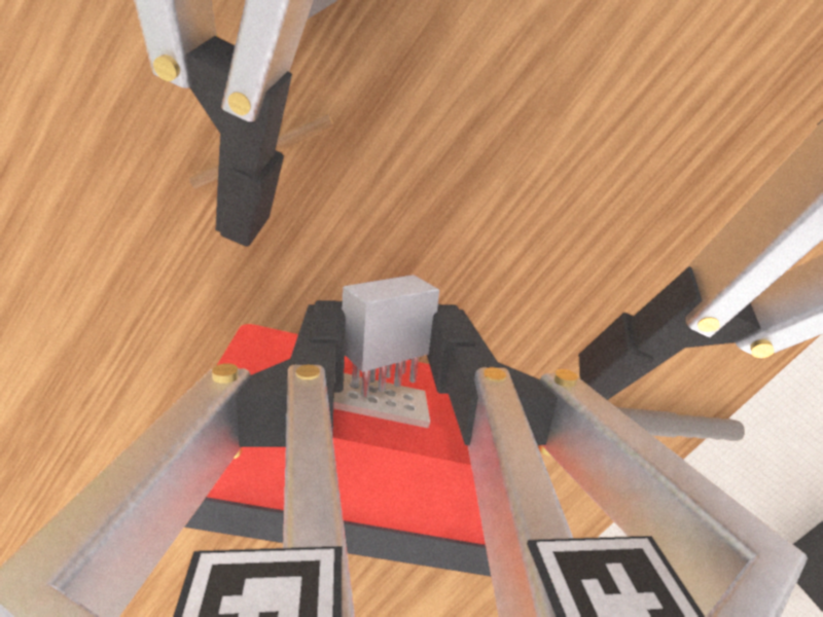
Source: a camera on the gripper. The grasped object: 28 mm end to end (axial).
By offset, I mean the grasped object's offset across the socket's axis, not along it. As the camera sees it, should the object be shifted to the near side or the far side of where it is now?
the near side

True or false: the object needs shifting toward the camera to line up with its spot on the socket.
True

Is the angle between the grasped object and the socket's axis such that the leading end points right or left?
Right

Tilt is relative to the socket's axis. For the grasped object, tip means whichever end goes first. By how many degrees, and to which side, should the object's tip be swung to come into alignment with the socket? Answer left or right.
10.6 degrees, left

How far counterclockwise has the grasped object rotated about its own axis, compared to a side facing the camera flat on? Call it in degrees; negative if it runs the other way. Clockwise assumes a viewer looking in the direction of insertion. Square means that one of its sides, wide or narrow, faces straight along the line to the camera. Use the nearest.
34.6

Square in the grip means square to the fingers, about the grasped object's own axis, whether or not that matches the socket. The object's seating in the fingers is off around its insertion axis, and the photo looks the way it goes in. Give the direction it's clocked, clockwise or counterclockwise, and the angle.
counterclockwise, 28.3°

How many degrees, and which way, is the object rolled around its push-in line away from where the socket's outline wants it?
31.7° counterclockwise.

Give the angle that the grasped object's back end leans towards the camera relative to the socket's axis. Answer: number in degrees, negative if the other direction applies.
4.5

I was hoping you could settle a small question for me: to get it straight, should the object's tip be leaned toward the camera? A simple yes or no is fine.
Yes

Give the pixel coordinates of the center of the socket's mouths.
(381, 395)

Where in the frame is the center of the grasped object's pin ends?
(384, 382)

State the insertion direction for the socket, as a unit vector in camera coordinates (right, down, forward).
[-0.28, 0.90, 0.34]

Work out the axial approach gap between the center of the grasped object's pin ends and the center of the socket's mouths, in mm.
3.0 mm

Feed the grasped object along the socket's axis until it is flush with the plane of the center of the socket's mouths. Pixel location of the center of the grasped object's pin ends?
(381, 392)

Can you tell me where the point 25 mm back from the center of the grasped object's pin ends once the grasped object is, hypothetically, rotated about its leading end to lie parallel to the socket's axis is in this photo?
(410, 299)

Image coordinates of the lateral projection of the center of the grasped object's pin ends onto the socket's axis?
(384, 386)
